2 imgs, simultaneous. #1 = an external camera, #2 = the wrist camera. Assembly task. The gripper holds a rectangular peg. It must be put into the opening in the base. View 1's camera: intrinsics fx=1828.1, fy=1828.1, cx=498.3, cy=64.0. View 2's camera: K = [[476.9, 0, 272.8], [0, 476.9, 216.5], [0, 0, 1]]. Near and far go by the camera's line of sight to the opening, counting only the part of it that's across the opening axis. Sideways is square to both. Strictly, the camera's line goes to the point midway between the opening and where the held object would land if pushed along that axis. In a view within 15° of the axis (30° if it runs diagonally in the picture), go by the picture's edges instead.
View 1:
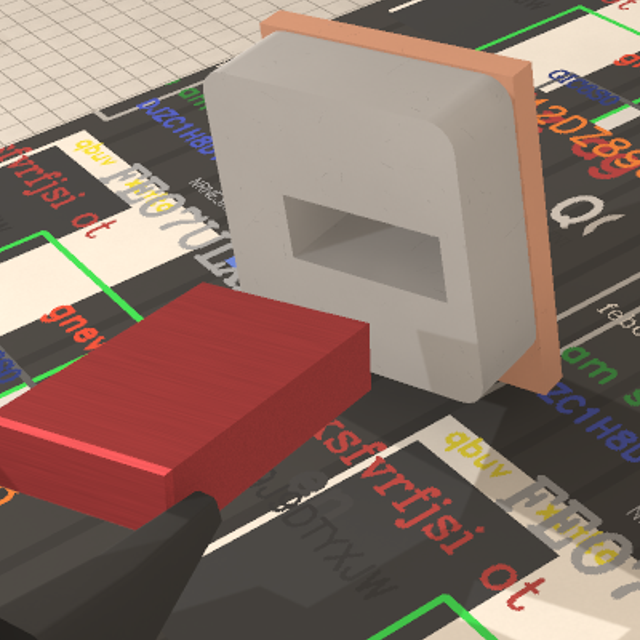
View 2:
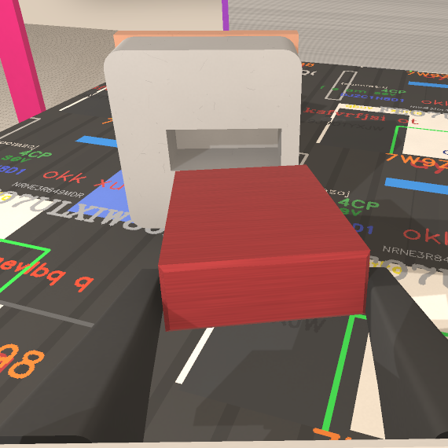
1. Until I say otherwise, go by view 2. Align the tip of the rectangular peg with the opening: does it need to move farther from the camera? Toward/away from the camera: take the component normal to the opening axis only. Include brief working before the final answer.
View 2: tip at (242, 189), opening at (225, 150)
View 1: tip at (288, 332), opening at (363, 247)
Let g be the gap along the axis, d the offset away from view 2's camera, and s the offset to the right in view 2
s ≈ 6.6 mm
In view 2 it looks 11.6 mm out along the axis: 0.41 g + 0.91 d - 0.04 s = 11.6
In view 1 it looks 22.4 mm out along the axis: 0.77 g + 0.47 d - 0.43 s = 22.4
Solving: g = 34.2 mm, d = -2.4 mm
=> Yes

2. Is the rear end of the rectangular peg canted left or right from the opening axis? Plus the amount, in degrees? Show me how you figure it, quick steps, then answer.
Tip at (242, 189)
50 mm back along its center line: (260, 261)
If it were straight, that would be at (241, 295)
The difference has a component of 16.3 px right
At about 4.51 px/mm, that's 16.3 / 4.51 = 3.6 mm
Its rear end leans asin(3.6 / 50) = 4° that way, so its tip points left
=> 4° right

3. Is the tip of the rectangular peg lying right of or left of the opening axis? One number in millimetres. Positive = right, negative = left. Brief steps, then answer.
Tip at (242, 189), opening at (225, 150)
Gap along the axis ≈ 34.1 mm
Pushed straight in, it lands at (242, 145)
Its miss has a component of 17.5 px right
Scale that way ≈ 2.67 px/mm
Offset = 17.5 / 2.67 = 6.6 mm
=> 6.6

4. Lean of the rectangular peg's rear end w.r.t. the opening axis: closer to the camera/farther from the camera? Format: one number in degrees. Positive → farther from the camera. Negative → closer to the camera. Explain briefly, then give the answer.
If it were straight, the rectangular peg would be seen about 29° from end-on
It's seen about 19° from end-on
Its rear end leans 29 - 19 = 10° closer to the camera, so its tip points farther from the camera
=> -10

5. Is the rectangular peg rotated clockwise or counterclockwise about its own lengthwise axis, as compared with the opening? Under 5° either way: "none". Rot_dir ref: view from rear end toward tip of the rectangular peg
none

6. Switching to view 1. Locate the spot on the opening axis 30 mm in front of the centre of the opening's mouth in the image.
(276, 320)

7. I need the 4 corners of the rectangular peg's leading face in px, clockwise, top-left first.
(210, 285), (367, 324), (369, 381), (213, 340)

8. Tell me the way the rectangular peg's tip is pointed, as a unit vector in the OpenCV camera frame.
[0.47, -0.28, 0.83]

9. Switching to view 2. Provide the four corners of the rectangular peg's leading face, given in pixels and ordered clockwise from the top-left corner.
(179, 173), (302, 167), (302, 204), (182, 211)

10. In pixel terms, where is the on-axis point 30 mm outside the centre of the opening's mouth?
(221, 188)

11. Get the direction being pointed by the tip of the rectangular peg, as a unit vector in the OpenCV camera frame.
[-0.14, -0.37, 0.92]

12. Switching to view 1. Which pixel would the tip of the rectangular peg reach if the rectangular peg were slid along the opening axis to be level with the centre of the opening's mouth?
(387, 248)
